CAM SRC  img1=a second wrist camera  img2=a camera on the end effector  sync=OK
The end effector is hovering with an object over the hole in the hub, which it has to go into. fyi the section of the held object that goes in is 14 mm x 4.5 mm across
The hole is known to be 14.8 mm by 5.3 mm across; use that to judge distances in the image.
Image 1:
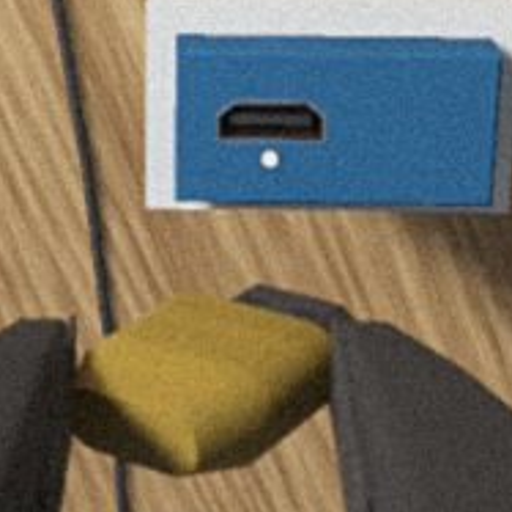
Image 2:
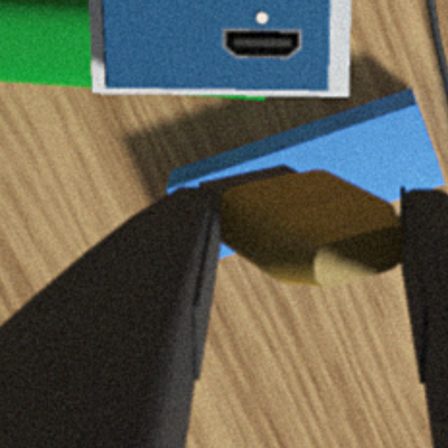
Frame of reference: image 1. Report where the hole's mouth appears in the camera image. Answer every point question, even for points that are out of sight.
[270, 121]
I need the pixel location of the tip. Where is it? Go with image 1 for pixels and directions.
[300, 312]
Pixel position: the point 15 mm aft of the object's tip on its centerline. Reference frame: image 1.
[220, 369]
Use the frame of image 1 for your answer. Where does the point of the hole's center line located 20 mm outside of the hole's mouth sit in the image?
[276, 164]
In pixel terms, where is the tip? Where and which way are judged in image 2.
[241, 187]
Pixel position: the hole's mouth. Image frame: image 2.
[262, 43]
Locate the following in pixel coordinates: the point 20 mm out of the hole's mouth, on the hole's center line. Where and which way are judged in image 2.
[258, 73]
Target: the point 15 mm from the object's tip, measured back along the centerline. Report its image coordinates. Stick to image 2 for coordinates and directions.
[298, 219]
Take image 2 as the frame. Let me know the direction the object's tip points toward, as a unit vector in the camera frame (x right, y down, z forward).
[-0.53, -0.23, 0.82]
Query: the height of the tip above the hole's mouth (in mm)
72.1
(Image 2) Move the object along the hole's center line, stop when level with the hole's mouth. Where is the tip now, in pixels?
[260, 47]
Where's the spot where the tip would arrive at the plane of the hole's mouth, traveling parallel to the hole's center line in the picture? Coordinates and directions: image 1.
[272, 116]
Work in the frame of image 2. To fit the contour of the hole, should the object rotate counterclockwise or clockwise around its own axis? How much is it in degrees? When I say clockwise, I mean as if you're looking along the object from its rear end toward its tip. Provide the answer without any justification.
0°
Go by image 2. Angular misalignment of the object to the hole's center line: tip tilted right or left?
left
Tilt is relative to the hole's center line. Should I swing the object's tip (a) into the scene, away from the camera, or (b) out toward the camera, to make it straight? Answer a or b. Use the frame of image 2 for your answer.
b
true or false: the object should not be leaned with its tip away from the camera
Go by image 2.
true
